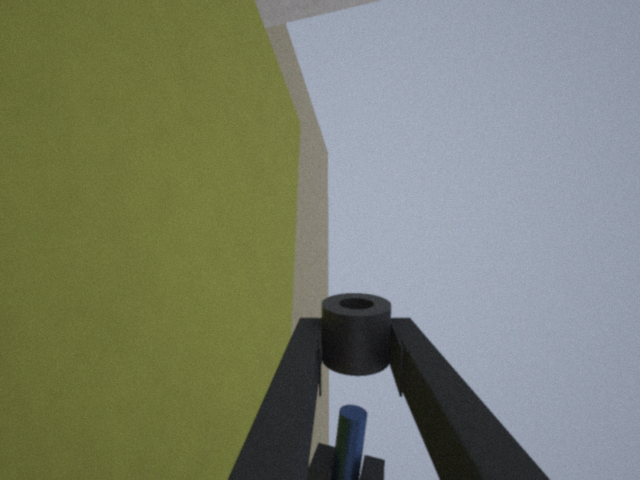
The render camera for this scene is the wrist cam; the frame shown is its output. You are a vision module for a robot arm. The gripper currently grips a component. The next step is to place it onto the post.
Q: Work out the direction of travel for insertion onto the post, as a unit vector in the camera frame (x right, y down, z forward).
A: [-0.10, 0.98, 0.14]
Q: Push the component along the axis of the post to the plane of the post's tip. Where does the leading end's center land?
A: (349, 413)
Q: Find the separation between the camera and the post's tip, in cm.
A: 17.1 cm
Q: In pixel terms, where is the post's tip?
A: (353, 412)
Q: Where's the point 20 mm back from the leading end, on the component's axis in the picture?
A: (356, 306)
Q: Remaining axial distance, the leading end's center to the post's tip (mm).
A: 21 mm
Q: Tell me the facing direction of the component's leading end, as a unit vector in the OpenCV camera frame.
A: [0.00, 0.98, 0.18]
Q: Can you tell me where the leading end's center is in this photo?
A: (355, 359)
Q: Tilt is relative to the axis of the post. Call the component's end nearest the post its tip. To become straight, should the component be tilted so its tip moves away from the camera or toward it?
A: It should be tilted so its tip moves toward the camera.
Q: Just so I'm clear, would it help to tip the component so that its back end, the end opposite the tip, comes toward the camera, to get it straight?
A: No
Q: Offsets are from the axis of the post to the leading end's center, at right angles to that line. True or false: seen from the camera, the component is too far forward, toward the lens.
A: True
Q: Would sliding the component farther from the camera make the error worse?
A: No
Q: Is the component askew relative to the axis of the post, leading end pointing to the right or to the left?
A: Right
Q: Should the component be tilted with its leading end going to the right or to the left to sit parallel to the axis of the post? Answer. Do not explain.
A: Left
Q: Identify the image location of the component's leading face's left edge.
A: (322, 357)
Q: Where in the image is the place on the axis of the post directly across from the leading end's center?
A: (360, 359)
